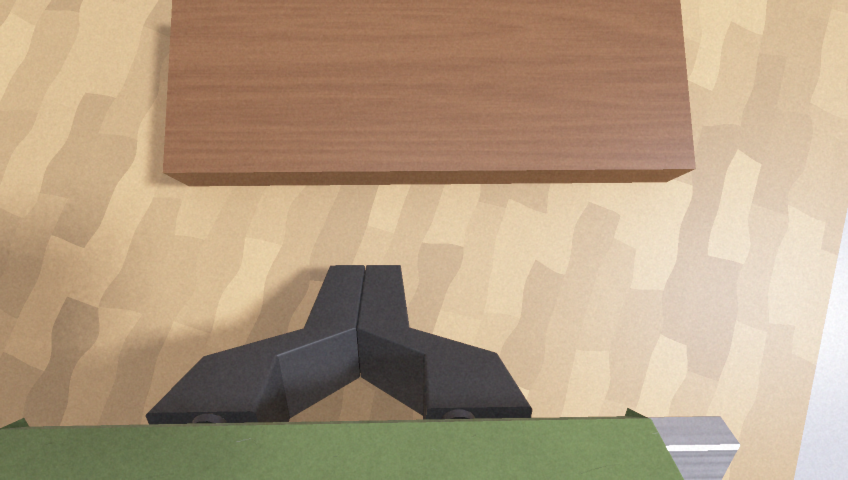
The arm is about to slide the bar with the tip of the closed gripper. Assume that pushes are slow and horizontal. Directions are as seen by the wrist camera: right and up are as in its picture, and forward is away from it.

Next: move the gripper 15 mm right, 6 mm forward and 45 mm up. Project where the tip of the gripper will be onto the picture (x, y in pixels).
(428, 111)

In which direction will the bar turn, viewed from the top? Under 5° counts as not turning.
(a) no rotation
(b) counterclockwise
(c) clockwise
a

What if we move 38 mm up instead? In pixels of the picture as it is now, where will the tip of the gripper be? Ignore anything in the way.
(366, 132)
